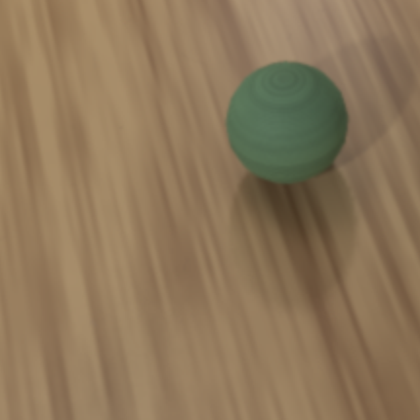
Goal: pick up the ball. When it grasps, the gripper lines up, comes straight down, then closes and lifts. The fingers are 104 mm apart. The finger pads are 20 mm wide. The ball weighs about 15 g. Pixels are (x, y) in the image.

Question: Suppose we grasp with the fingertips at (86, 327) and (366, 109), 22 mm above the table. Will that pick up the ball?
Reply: No
